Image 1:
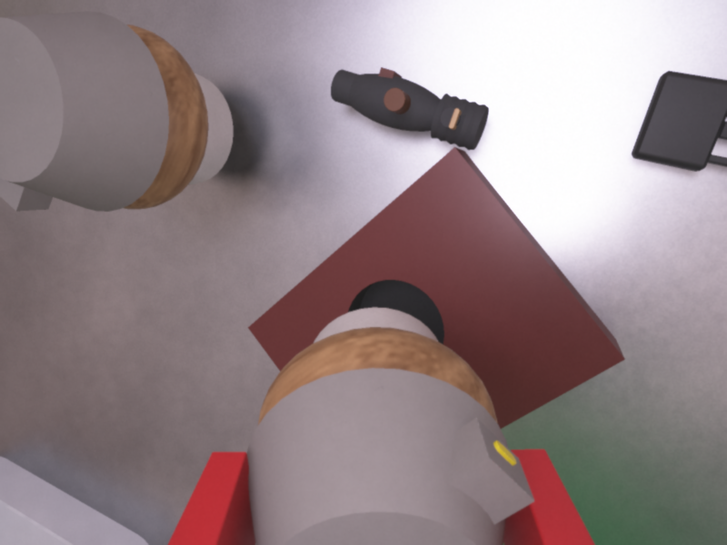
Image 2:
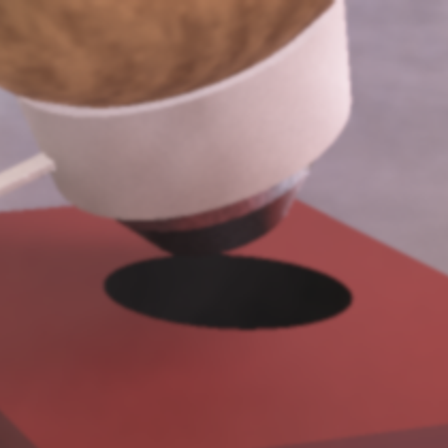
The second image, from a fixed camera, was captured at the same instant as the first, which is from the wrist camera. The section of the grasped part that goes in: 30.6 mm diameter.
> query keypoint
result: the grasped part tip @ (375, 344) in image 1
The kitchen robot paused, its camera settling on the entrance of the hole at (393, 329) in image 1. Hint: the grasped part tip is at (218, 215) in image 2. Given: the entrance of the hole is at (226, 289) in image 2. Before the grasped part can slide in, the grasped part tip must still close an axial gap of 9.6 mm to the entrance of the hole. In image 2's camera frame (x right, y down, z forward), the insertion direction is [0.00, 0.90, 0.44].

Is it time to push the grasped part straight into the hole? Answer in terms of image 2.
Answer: No. Swing the grasped part's tail end 16° right and 17° to the far side, pivoting on its tip. Move the grasped part 1.9 mm right and 3.6 mm to the near side. Then guide it straight in.
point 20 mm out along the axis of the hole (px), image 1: (374, 348)
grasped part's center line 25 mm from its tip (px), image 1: (376, 392)
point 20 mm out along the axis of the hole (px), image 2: (238, 148)
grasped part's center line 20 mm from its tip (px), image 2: (186, 90)
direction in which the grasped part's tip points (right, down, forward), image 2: [0.33, 0.73, 0.60]
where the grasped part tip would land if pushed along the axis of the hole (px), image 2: (213, 281)
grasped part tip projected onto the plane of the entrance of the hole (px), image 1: (384, 336)
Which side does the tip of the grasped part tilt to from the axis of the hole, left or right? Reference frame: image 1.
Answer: left
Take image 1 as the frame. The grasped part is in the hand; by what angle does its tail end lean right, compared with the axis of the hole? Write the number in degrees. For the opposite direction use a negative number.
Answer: 19
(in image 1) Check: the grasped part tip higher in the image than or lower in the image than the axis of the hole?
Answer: lower
